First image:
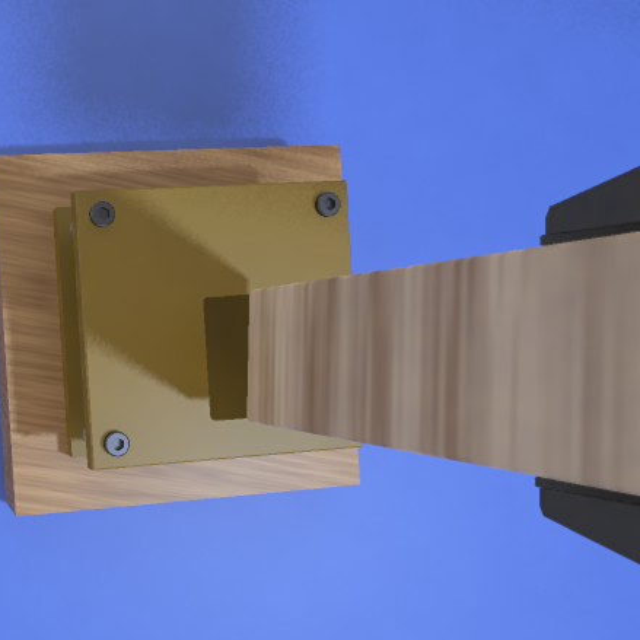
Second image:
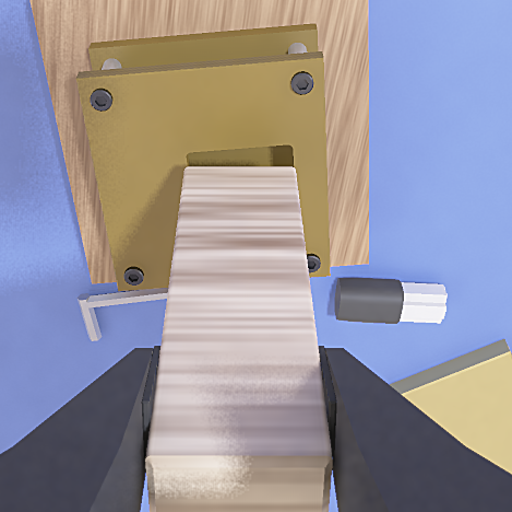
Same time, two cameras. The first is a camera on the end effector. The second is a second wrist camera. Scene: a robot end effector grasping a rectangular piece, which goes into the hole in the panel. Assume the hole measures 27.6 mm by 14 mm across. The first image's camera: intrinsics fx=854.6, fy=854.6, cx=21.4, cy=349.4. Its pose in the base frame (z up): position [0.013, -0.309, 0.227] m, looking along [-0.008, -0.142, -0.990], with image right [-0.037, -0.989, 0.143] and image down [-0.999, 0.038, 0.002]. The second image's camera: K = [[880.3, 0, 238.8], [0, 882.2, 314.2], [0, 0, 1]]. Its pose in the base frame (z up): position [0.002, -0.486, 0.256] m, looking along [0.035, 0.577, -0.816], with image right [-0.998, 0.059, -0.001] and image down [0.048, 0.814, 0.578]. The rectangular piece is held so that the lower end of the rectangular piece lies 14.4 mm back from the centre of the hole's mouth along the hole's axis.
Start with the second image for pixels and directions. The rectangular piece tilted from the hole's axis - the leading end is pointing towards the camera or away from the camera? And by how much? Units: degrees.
Away, 2.4 degrees
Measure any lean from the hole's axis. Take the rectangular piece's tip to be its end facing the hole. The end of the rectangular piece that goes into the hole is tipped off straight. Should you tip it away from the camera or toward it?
toward
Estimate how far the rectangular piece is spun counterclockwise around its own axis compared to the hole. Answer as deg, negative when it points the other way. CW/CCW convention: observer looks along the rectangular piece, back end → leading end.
-4.9
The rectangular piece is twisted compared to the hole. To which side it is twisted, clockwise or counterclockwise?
Clockwise
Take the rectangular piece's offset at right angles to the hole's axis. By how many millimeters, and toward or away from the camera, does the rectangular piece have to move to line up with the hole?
2.5 mm away from the camera.
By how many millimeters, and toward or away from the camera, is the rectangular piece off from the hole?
2.5 mm toward the camera.
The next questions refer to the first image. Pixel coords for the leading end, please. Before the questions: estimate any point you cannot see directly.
(276,356)
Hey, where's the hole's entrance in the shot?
(236,357)
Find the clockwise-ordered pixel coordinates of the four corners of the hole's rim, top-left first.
(202,296), (262,293), (270,416), (210,421)
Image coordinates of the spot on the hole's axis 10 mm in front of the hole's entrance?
(255,357)
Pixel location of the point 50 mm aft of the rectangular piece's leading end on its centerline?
(436,359)
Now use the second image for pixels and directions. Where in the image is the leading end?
(240,190)
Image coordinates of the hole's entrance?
(241,173)
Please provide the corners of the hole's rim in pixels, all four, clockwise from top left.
(185,152), (292,144), (295,193), (192,201)
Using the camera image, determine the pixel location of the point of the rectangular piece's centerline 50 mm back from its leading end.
(239,297)
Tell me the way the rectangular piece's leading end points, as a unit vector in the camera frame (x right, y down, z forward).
[0.00, -0.54, 0.84]
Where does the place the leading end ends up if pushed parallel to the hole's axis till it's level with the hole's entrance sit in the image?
(240,164)
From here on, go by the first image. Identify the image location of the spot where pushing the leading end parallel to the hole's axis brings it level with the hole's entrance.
(247,355)
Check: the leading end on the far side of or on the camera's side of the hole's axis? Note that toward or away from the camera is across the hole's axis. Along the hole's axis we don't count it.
Far side
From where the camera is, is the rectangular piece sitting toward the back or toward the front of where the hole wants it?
back
